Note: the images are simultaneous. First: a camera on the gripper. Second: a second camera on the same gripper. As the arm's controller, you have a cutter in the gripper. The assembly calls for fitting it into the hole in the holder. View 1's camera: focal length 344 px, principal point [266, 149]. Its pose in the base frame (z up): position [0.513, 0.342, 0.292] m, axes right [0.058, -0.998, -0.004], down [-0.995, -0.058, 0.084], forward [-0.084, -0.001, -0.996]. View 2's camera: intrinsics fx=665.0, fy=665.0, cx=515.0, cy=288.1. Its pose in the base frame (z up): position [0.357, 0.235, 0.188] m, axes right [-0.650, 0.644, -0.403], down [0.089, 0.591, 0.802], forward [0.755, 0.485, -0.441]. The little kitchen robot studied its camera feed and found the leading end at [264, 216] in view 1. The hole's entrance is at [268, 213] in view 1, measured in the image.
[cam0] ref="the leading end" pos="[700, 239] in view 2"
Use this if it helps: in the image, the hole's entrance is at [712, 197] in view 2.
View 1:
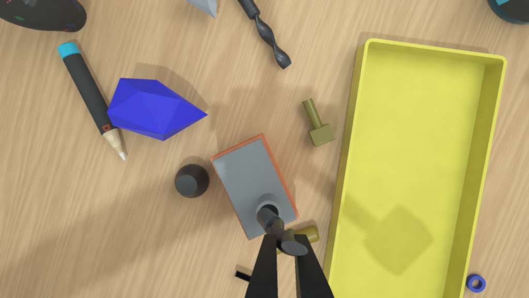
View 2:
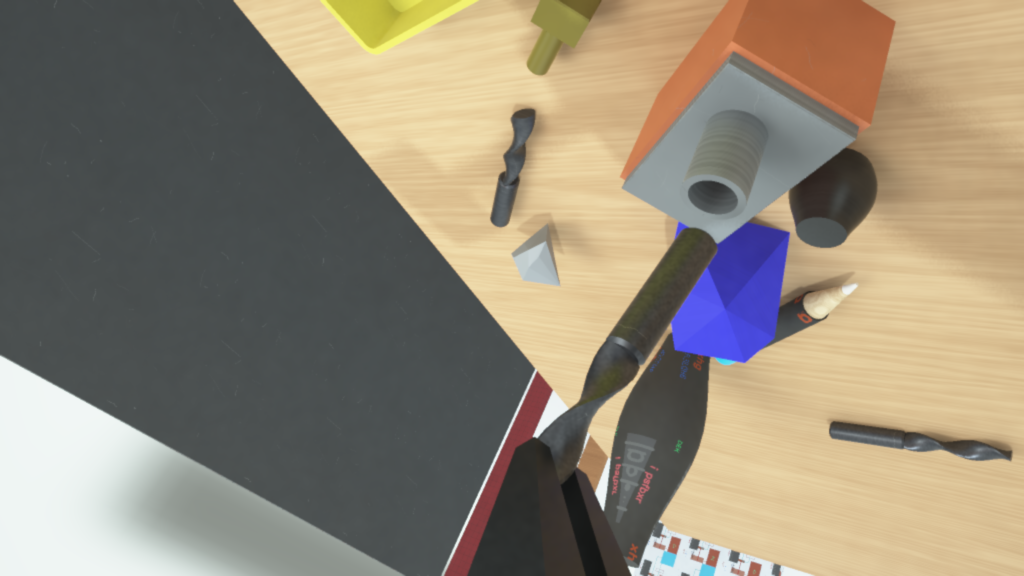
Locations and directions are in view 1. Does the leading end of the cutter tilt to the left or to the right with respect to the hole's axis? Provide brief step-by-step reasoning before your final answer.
Leading end at [264, 216]
50 mm back along its center line: [278, 230]
If it were straight, that would be at [263, 245]
The difference has a component of 14.4 px to the right
At about 2.11 px/mm, that's 14.4 / 2.11 = 6.8 mm
Its tail end leans asin(6.8 / 50) = 8° that way, so its leading end points to the left
So: left

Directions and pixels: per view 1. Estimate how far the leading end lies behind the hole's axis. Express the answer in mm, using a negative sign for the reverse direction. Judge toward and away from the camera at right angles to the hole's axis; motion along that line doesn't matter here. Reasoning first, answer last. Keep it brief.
View 1: leading end at [264, 216], hole at [268, 213]
View 2: leading end at [700, 239], hole at [712, 197]
Let g be the gap along the axis, d the offset away from view 1's camera, and s the offset to the right in view 1
s ≈ -2.6 mm
In view 1 it looks 1.5 mm out along the axis: 0.27 g + 0.96 d + 0.02 s = 1.5
In view 2 it looks 10.9 mm out along the axis: 0.77 g - 0.45 d - 0.45 s = 10.9
Solving: g = 11.7 mm, d = -1.7 mm
So: -1.7

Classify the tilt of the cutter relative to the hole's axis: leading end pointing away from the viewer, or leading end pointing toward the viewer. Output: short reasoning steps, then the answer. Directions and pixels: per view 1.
Leading end at [264, 216]
50 mm back along its center line: [278, 230]
If it were straight, that would be at [263, 245]
The difference has a component of 14.4 px toward the viewer
At about 2.06 px/mm, that's 14.4 / 2.06 = 7.0 mm
Its tail end leans asin(7.0 / 50) = 8° that way, so its leading end points away from the viewer
So: away

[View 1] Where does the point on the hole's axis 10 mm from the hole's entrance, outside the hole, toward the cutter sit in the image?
[268, 218]

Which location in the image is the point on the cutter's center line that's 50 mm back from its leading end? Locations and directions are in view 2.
[597, 392]

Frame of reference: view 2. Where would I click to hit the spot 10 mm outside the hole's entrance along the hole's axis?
[701, 227]

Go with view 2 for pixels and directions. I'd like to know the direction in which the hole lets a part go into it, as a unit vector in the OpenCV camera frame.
[0.40, -0.80, 0.44]

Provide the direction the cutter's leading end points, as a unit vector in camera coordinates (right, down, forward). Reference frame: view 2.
[0.57, -0.72, 0.38]

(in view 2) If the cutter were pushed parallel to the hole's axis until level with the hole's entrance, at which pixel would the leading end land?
[712, 205]

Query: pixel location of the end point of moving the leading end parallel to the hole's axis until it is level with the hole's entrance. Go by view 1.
[264, 211]
